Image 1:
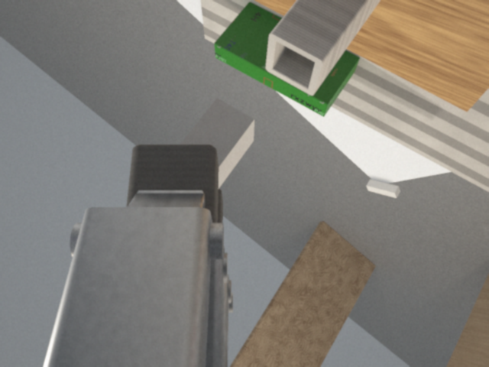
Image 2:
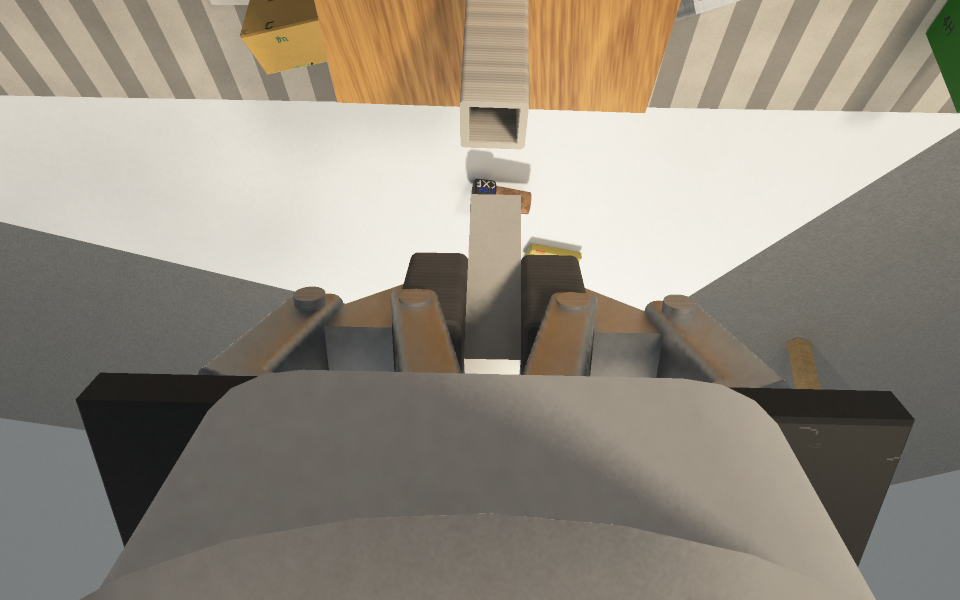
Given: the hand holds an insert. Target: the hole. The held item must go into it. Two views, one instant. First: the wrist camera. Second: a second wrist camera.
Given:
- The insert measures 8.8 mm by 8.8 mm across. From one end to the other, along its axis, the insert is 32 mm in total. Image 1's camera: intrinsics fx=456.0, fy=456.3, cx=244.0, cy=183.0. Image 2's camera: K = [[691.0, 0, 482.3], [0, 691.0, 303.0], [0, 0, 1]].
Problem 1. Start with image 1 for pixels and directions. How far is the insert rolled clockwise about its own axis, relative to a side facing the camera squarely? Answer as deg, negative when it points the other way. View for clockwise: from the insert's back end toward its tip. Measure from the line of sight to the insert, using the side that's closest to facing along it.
-18.9
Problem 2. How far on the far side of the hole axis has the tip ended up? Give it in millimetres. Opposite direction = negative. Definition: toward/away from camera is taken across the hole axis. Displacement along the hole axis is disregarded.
1.6
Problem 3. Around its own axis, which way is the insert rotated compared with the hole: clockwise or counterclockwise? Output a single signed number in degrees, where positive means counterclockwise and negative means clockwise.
1.4
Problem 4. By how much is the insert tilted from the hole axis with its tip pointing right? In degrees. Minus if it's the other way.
-0.2
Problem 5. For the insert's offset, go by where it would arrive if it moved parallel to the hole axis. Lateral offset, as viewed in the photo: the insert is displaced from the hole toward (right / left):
Left
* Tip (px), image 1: (235, 120)
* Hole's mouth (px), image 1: (292, 66)
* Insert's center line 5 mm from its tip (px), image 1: (222, 138)
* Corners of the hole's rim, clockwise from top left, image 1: (275, 41), (314, 62), (307, 88), (272, 69)
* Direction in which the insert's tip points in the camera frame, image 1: [0.55, -0.77, 0.32]
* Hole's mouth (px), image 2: (493, 126)
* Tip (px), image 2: (495, 209)
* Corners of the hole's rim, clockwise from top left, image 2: (469, 107), (519, 109), (516, 143), (468, 141)
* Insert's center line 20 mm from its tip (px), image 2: (493, 306)
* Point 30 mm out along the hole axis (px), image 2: (490, 260)
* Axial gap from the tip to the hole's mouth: 17.3 mm
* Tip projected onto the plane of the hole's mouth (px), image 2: (497, 136)
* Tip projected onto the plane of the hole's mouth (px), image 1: (280, 62)
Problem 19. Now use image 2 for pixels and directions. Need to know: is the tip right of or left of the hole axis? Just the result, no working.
Right
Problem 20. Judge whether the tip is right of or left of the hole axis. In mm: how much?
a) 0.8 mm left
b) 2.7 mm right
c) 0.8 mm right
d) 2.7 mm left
c
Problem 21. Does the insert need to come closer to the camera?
Yes.
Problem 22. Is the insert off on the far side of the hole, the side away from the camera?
Yes
